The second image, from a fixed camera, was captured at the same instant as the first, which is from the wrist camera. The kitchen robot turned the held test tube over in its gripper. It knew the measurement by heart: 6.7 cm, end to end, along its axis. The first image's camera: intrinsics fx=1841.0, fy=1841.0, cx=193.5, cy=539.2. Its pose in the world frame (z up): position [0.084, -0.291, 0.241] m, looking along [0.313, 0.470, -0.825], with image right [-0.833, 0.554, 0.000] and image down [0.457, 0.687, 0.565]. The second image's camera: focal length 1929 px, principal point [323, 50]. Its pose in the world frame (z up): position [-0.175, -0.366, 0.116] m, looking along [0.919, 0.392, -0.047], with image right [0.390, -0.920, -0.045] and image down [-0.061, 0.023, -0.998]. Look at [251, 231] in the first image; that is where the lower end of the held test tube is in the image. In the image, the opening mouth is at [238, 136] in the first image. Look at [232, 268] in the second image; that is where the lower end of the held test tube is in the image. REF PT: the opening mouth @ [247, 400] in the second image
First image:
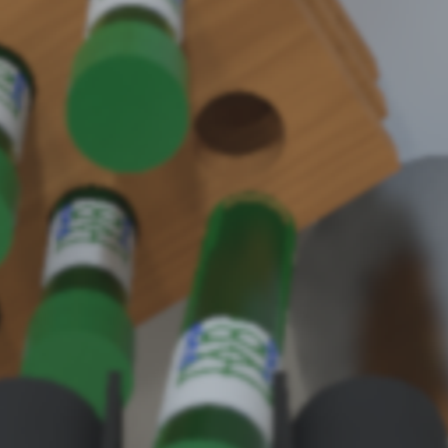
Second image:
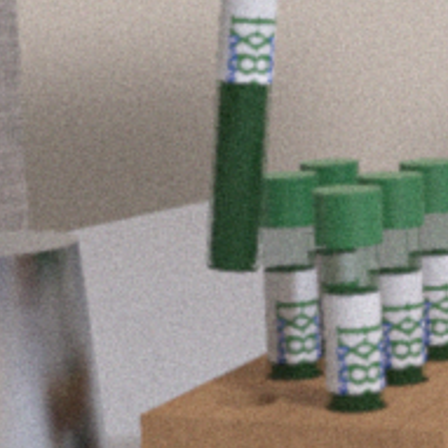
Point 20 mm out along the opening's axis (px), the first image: [242, 208]
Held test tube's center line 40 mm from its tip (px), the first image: [220, 404]
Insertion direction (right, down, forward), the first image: [0.00, -0.57, 0.83]
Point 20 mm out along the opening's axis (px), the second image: [241, 286]
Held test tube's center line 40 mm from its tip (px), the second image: [246, 38]
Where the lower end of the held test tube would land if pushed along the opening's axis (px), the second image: [239, 400]
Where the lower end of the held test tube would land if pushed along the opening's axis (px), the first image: [246, 146]

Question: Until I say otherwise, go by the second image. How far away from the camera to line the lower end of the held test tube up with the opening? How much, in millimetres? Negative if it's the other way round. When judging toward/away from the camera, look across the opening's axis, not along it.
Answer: -0.6

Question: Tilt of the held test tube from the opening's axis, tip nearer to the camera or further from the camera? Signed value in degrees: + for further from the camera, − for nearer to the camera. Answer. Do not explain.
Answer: 0

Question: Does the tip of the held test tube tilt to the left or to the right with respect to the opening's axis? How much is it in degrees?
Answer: Left, 6°
